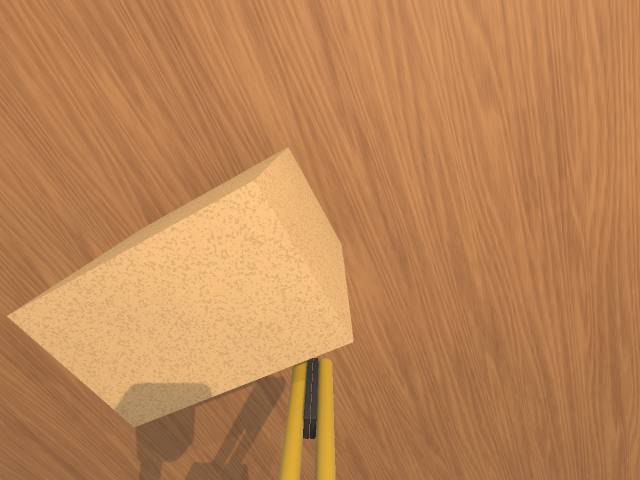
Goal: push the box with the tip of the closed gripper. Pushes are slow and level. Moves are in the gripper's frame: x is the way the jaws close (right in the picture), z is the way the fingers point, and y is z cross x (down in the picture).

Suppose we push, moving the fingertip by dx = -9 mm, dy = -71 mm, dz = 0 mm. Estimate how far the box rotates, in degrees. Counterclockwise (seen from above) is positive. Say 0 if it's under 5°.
36

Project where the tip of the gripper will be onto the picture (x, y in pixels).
(295, 233)

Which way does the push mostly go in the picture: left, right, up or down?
up

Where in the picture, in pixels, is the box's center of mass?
(220, 270)

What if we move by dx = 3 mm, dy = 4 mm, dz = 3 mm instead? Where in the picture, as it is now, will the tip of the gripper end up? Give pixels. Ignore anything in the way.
(317, 369)

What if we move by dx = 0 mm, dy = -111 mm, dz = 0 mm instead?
(324, 128)
